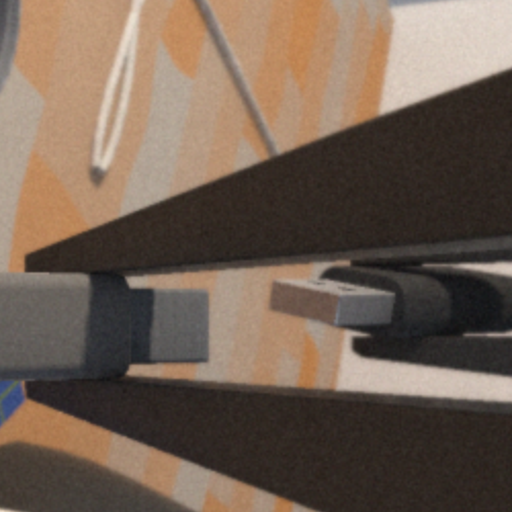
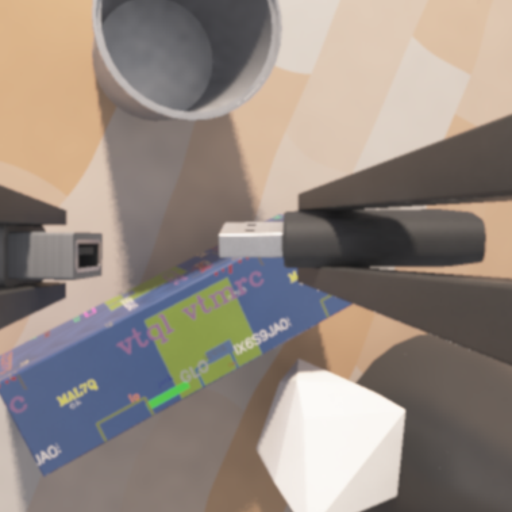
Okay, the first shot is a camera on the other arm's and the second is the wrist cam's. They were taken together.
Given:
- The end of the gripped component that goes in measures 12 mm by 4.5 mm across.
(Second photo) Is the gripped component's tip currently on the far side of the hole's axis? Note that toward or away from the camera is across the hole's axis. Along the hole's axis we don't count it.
Yes
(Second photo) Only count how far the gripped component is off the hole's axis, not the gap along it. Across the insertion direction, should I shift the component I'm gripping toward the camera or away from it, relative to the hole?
I should shift it toward the camera.
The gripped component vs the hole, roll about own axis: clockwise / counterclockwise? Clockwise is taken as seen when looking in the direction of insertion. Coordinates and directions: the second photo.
Counterclockwise
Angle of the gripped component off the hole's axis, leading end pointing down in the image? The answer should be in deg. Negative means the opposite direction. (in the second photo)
1.2
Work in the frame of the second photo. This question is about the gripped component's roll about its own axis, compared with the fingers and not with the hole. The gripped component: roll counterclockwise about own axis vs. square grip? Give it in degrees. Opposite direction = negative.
11.9
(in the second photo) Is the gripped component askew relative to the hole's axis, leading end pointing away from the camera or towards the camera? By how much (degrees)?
Towards, 3.0 degrees
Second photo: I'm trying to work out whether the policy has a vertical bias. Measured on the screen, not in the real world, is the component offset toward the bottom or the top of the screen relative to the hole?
Top
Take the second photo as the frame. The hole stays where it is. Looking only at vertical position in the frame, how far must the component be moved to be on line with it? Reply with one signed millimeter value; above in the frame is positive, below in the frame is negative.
-3.4 mm
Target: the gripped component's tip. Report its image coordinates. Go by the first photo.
(302, 302)
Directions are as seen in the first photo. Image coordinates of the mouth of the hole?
(163, 326)
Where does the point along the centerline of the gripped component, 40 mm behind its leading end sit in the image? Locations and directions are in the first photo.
(470, 299)
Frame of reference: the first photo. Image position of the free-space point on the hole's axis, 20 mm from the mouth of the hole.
(276, 325)
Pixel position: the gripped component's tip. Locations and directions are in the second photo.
(222, 239)
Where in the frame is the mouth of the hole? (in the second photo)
(88, 255)
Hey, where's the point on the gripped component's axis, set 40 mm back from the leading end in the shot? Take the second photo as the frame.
(432, 237)
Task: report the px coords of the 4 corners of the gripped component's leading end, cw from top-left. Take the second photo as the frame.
(224, 222), (225, 244), (219, 258), (218, 234)
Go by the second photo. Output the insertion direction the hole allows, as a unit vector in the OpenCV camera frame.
[-0.99, -0.01, 0.16]
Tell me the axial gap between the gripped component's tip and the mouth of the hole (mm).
26.6 mm
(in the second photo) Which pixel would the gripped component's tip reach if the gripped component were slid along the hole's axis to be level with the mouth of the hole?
(91, 238)
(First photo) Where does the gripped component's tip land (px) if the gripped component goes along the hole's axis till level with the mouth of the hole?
(155, 300)
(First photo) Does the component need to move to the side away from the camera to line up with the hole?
No
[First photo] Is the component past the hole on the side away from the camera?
Yes
